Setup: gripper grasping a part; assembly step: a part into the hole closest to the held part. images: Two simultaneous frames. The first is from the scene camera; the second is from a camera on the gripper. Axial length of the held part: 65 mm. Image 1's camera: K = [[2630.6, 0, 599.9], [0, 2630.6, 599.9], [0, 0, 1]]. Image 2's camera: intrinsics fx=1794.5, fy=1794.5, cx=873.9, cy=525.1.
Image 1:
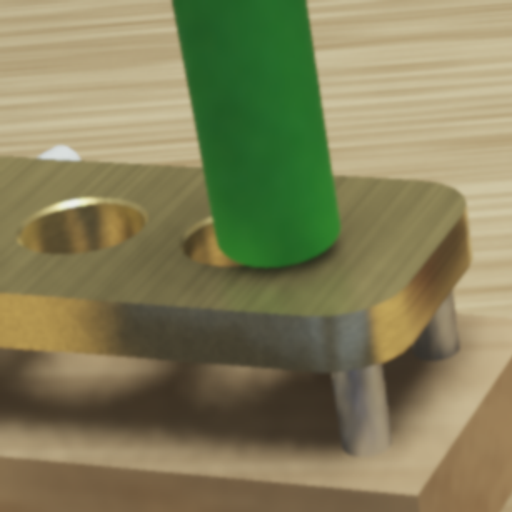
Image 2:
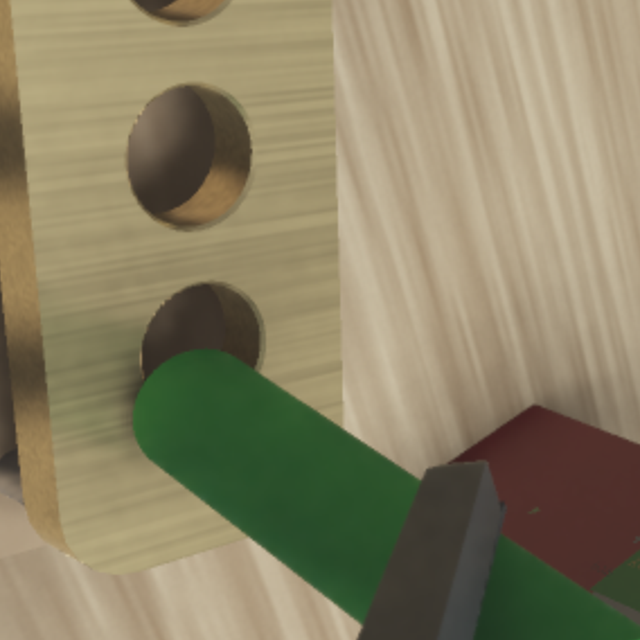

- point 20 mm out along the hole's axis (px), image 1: (216, 47)
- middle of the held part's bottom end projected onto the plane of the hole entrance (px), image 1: (281, 250)

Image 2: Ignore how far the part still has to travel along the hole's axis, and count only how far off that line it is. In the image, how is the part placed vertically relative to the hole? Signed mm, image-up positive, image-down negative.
-6 mm

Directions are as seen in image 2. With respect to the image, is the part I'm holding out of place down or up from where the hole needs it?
down
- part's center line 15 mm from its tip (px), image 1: (256, 99)

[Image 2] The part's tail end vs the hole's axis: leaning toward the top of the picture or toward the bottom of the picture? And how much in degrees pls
7° down

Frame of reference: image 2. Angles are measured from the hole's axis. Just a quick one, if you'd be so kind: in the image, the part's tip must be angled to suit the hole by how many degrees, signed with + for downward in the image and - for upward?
+7°
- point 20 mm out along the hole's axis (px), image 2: (340, 407)
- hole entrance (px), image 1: (246, 236)

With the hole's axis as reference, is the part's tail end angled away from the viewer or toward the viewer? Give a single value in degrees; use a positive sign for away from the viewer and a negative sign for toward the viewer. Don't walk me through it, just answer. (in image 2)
-5
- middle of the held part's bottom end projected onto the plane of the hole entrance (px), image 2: (184, 405)
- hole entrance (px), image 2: (205, 351)
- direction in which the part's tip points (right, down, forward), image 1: [0.06, 0.75, 0.66]
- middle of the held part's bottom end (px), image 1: (278, 231)
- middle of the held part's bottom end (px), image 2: (197, 411)
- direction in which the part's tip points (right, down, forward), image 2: [-0.70, -0.38, 0.60]
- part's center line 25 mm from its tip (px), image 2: (335, 511)

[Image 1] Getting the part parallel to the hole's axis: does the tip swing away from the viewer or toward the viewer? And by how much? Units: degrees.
8° toward
